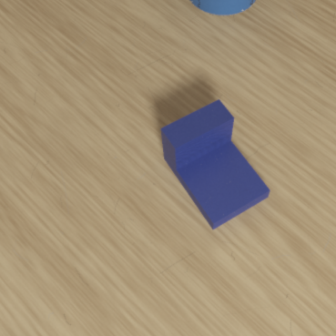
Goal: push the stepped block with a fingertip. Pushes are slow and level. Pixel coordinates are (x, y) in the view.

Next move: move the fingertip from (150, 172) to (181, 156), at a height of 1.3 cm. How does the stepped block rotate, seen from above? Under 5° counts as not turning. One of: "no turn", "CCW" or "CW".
CW
